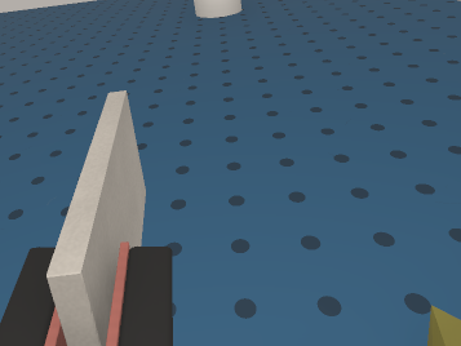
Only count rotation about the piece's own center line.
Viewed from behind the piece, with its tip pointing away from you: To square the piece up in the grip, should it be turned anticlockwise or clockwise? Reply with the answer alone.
clockwise
